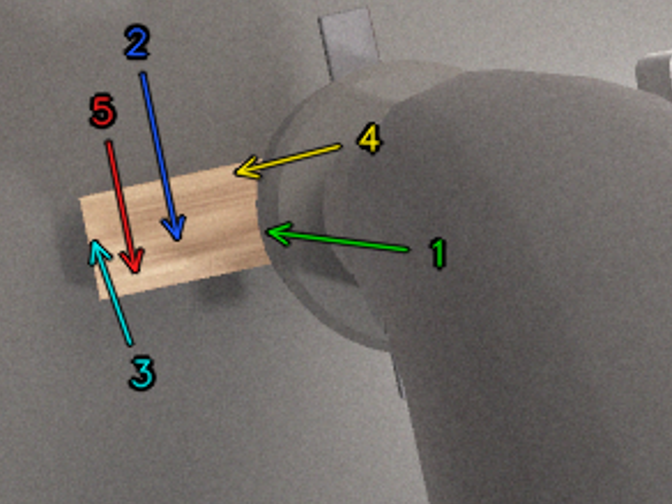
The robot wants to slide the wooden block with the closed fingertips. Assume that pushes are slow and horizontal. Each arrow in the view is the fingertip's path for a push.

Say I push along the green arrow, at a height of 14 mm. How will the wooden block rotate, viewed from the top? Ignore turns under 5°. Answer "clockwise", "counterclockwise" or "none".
none
